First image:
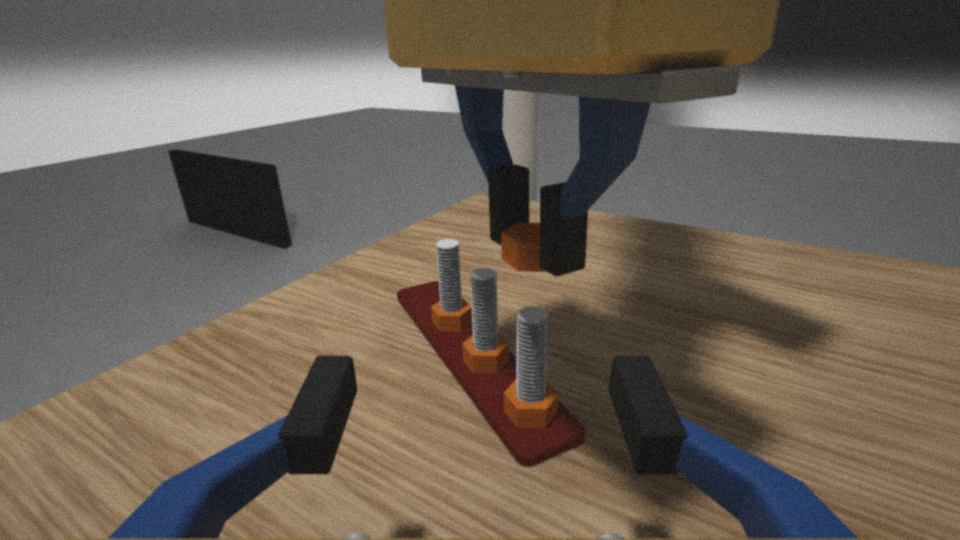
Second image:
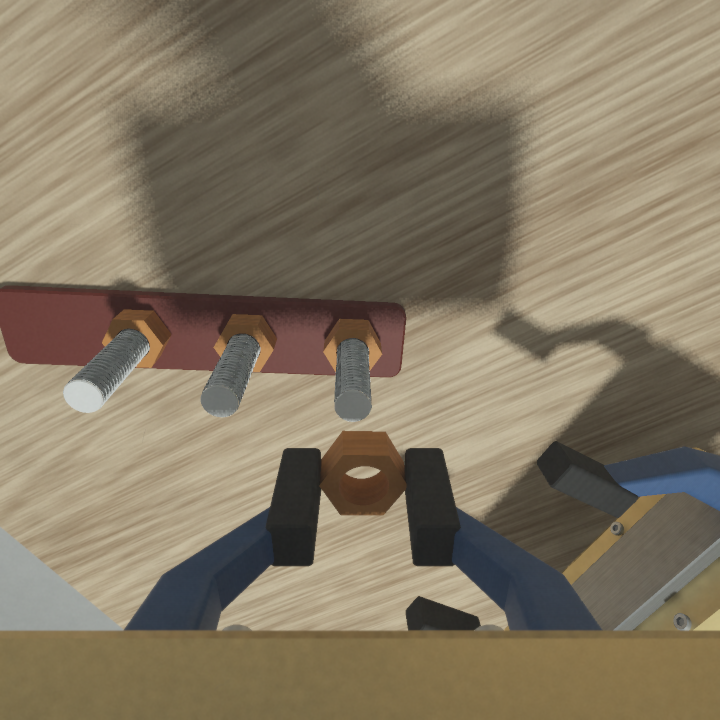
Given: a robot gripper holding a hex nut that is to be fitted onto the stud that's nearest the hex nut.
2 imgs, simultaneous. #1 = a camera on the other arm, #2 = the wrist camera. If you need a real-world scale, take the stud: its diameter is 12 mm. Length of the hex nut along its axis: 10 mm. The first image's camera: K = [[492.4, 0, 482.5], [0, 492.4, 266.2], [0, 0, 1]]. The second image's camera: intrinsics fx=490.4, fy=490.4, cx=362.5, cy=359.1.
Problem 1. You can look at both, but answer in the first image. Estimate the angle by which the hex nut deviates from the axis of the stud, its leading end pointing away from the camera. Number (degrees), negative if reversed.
1
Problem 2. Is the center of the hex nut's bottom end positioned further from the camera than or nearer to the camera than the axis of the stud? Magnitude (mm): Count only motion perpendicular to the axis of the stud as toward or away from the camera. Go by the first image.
Nearer, 3.0 mm
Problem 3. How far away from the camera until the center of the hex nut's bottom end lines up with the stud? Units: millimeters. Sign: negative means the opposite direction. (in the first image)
3.0
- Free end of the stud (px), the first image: (532, 313)
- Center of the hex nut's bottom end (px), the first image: (533, 259)
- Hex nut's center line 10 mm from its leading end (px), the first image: (534, 233)
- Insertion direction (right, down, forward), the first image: [0.03, 0.91, 0.42]
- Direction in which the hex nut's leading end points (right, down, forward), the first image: [0.01, 0.90, 0.44]
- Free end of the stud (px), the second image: (352, 406)
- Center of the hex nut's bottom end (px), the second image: (362, 460)
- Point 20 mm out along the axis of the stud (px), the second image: (353, 446)
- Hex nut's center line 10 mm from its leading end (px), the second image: (363, 485)
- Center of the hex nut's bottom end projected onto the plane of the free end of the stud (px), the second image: (360, 411)
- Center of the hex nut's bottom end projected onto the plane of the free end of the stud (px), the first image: (532, 317)
